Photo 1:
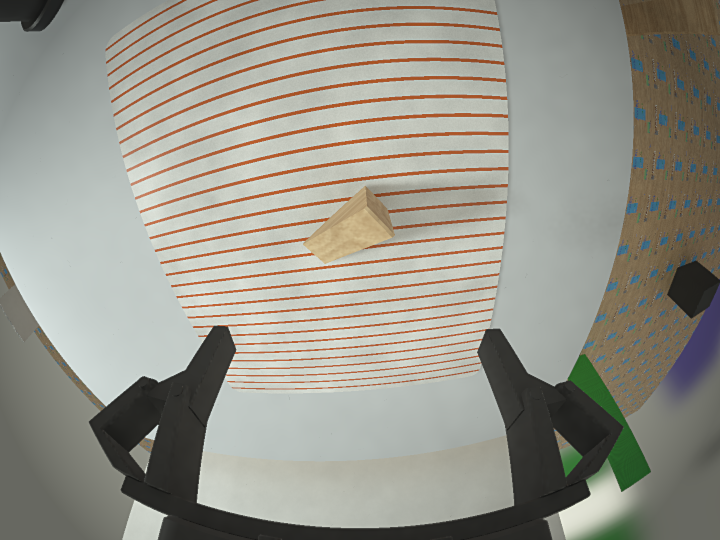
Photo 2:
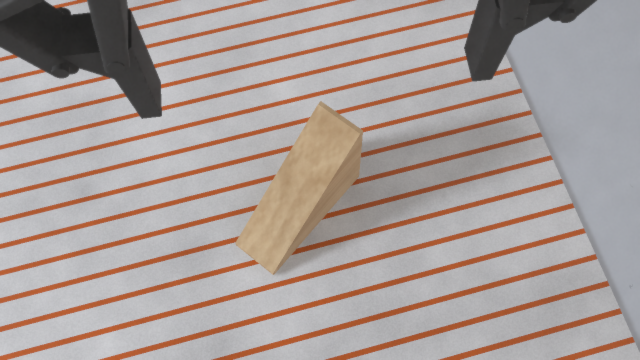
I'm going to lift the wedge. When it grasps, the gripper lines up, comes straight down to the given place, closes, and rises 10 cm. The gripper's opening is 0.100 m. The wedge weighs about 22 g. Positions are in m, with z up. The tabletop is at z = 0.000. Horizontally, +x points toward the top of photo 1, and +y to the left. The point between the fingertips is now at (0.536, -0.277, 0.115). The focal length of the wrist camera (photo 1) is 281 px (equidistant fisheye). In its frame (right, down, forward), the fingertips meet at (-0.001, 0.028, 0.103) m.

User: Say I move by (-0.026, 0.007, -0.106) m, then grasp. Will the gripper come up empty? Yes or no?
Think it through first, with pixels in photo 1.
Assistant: Open fingertips: (282, 264) and (415, 265)
Their height above the table: 0.008 m
Way in: clear.
The fingers overlap it by 0.004 m from their tips.
They meet a corner or a slope.
That's too steep for friction to hold.
Answer: Yes
